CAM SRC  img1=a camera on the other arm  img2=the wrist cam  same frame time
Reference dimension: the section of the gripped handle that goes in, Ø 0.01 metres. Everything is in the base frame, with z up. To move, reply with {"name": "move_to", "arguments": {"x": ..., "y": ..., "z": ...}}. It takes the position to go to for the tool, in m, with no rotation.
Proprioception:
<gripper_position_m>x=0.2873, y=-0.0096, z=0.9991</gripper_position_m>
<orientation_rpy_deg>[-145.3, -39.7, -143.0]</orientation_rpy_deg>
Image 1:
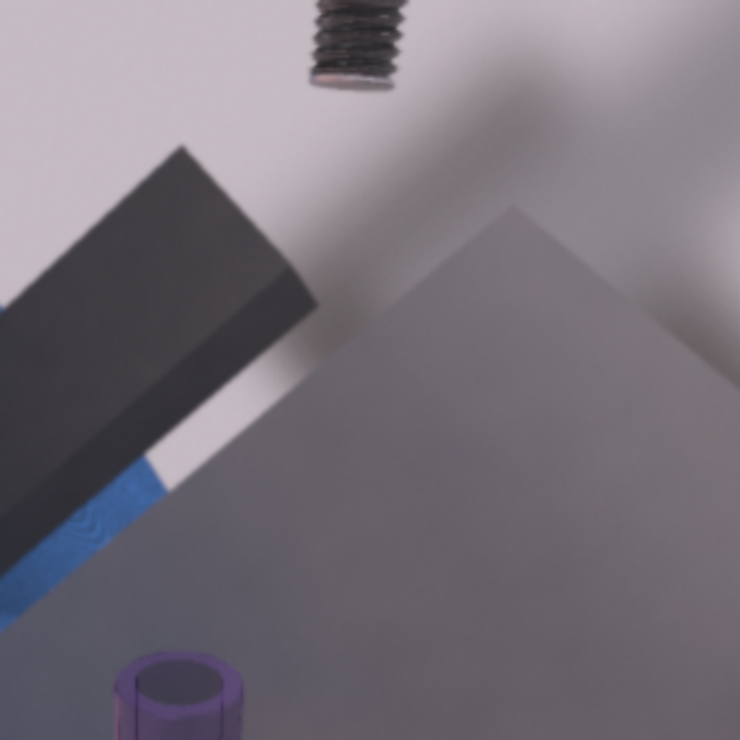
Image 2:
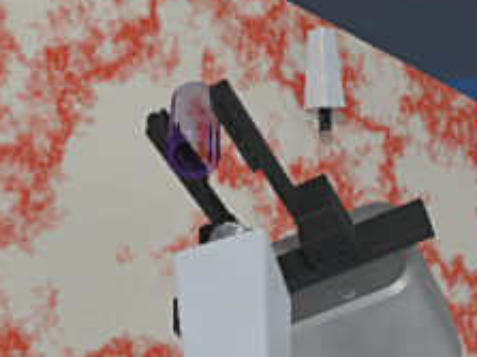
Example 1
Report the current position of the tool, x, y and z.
x=0.2873, y=-0.0096, z=0.9991
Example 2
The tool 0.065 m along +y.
{"name": "move_to", "arguments": {"x": 0.2873, "y": 0.0554, "z": 0.9991}}
